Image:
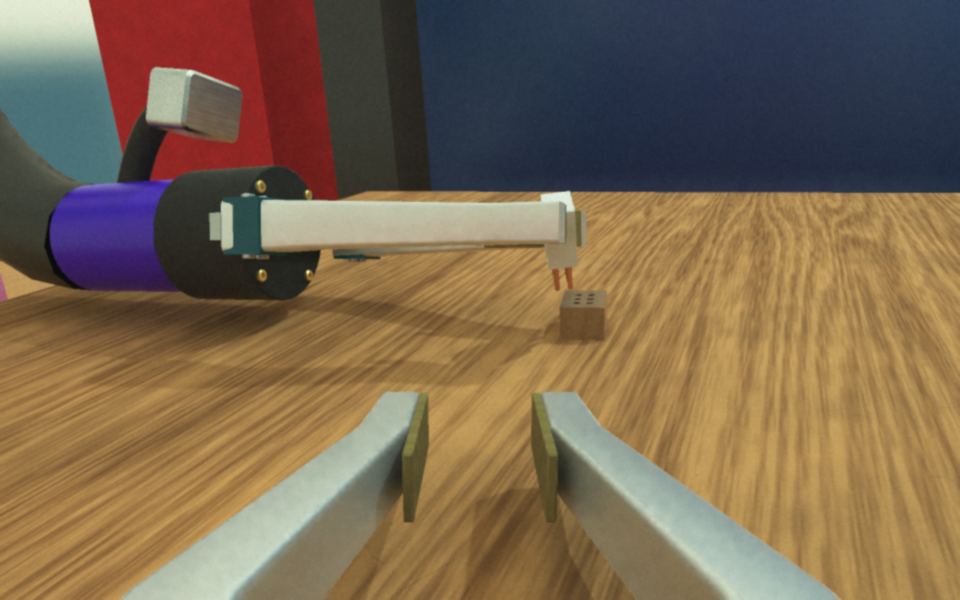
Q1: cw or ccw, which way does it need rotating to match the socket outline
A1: cw
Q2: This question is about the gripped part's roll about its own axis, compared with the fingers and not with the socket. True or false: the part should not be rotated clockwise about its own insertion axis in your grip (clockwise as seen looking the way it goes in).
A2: False
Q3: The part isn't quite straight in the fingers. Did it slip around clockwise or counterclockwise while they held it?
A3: It slipped around counterclockwise, 20 degrees.
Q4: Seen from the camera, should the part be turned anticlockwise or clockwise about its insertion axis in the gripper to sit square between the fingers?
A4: Clockwise
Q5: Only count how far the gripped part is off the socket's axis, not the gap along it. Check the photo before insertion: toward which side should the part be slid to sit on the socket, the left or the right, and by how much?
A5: The right, 8 mm
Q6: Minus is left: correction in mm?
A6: 8 mm
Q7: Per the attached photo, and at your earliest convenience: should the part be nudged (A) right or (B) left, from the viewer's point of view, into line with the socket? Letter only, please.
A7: A
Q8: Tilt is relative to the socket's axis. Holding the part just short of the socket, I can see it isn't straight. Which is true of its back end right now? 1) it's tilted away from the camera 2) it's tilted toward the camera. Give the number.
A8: 2
